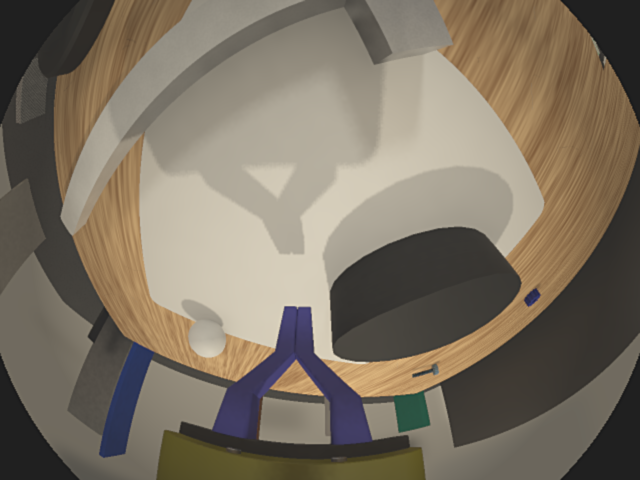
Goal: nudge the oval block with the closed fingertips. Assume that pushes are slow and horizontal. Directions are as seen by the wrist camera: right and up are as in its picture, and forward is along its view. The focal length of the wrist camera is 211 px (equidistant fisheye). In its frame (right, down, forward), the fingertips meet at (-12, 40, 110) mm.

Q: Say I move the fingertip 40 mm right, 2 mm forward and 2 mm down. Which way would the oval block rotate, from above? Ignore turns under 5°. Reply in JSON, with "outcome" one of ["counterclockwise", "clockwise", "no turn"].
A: {"outcome": "no turn"}

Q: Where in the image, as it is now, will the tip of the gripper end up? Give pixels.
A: (368, 313)

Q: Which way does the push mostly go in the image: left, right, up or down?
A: right

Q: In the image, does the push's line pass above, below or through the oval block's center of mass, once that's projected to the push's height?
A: Through it
